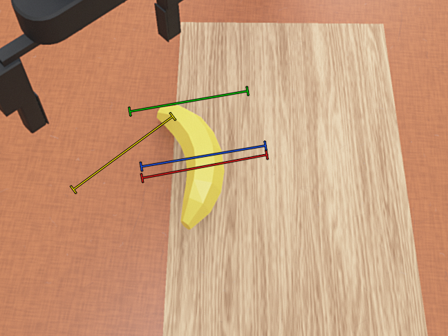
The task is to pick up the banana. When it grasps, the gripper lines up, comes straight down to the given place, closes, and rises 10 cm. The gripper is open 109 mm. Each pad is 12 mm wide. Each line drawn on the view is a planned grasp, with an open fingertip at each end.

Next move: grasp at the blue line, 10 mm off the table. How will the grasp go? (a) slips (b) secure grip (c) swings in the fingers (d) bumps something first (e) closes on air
b
